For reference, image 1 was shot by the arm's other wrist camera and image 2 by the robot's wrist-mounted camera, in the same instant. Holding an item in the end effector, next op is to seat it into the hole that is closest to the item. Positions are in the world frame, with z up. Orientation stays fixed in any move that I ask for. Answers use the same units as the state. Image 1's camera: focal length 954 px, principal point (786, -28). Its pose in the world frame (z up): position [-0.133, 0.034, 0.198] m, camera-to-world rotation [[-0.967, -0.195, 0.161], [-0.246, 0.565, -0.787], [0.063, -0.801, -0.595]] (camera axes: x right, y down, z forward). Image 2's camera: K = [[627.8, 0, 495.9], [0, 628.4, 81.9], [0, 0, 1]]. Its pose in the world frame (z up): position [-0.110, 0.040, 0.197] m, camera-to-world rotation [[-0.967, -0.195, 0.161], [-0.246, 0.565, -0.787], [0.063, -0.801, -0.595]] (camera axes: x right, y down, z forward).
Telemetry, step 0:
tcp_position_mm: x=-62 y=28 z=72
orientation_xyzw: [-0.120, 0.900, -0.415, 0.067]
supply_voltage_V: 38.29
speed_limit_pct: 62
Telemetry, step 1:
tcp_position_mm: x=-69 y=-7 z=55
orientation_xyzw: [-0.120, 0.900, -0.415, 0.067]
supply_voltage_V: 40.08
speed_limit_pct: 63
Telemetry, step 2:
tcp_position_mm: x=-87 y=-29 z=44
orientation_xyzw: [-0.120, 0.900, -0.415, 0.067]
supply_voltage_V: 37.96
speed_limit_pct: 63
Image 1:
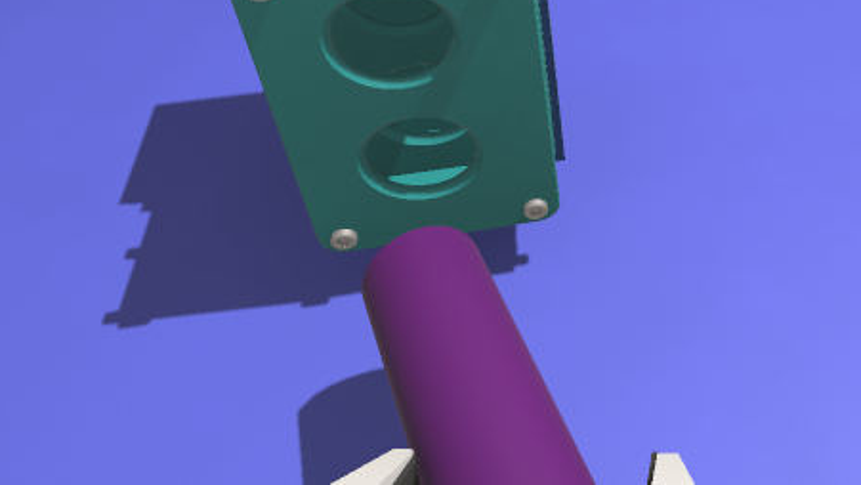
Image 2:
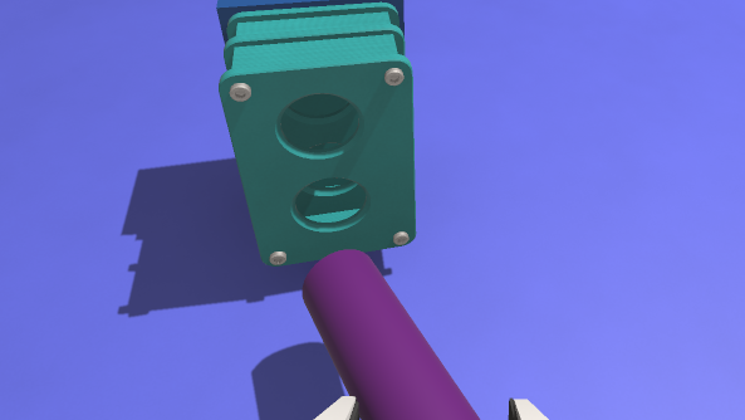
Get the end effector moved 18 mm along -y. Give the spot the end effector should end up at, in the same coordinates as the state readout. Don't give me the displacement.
x=-87 y=-47 z=44
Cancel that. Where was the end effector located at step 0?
x=-62 y=28 z=72
